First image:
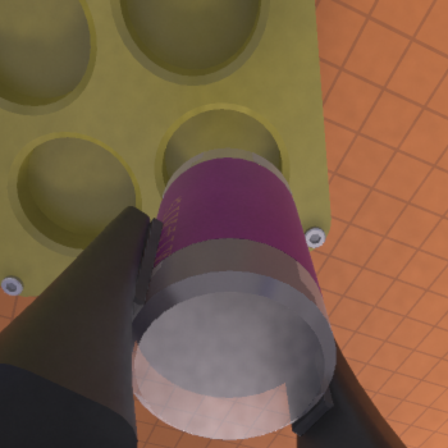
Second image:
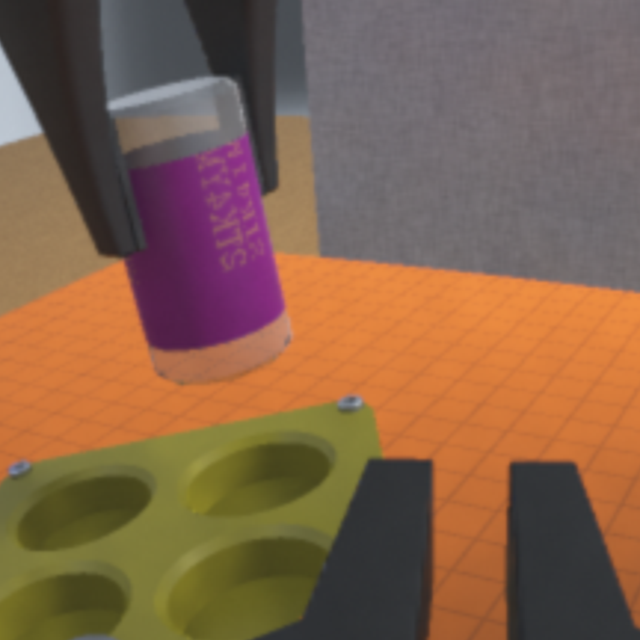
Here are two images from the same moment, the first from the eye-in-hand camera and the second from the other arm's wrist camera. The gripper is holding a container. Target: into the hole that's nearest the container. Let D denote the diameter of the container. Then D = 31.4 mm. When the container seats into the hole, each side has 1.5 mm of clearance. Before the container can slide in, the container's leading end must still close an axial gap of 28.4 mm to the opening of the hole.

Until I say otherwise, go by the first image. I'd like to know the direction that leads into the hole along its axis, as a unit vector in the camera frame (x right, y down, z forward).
[-0.01, -0.54, 0.84]
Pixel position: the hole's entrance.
(222, 173)
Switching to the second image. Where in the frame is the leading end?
(224, 357)
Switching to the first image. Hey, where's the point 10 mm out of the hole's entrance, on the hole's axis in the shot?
(222, 186)
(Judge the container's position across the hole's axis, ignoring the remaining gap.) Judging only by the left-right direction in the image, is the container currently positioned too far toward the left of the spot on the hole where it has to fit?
No
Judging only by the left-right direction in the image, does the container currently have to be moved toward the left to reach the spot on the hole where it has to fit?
Yes
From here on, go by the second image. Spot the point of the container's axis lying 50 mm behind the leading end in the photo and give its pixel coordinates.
(170, 137)
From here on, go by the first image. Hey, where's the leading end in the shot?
(227, 211)
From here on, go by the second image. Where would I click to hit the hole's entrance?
(255, 471)
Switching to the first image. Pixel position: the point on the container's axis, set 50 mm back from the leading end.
(229, 334)
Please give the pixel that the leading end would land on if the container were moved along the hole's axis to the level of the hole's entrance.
(227, 172)
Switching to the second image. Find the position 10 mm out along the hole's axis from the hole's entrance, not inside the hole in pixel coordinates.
(245, 433)
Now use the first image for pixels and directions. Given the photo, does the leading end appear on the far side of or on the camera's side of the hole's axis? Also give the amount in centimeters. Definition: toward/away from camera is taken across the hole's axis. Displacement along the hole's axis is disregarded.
camera's side, 0.05 cm
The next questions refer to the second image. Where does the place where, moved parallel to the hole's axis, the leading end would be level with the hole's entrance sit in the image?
(254, 468)
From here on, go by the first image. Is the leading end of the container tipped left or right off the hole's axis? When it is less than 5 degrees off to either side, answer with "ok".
ok
